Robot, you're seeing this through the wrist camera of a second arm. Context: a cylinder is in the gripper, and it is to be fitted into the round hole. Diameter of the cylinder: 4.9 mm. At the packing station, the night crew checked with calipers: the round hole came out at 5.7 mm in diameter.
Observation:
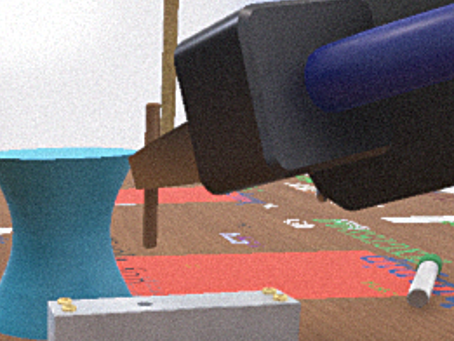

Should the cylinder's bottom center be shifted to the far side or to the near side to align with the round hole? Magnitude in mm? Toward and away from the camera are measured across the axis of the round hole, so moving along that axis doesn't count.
Can't tell exactly from this view: somewhere between 8.0 mm to the near side and 3.0 mm to the far side. I'd look again from closer, or from another side.
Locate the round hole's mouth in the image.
(144, 304)
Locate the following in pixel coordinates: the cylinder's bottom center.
(149, 248)
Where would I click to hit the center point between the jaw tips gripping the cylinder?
(141, 172)
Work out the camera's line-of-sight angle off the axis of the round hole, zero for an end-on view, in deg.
75°
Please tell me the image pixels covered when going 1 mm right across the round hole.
2.9
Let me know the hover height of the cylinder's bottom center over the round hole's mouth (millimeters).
18.7 mm
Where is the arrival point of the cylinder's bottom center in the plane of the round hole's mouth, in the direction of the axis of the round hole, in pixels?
(148, 301)
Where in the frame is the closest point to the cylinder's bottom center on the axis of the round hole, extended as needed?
(145, 250)
